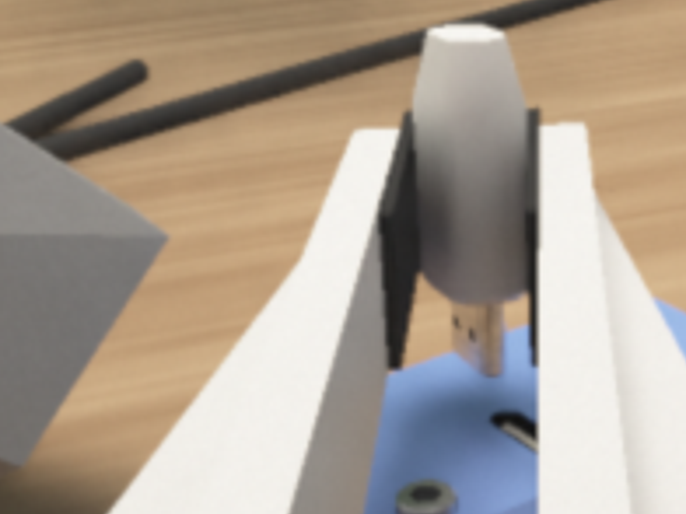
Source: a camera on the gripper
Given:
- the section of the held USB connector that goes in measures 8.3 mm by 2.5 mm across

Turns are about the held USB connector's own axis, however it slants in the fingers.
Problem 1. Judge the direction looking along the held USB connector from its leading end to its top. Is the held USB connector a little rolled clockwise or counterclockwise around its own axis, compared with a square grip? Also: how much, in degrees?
24° clockwise

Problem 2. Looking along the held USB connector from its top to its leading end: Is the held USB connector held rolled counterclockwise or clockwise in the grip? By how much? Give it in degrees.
24° counterclockwise

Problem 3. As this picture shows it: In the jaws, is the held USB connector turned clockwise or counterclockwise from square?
Counterclockwise

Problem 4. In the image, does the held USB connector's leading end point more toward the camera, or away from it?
Away

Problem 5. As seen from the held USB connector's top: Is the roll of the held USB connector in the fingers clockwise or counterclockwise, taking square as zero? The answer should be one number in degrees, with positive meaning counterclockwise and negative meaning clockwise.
24
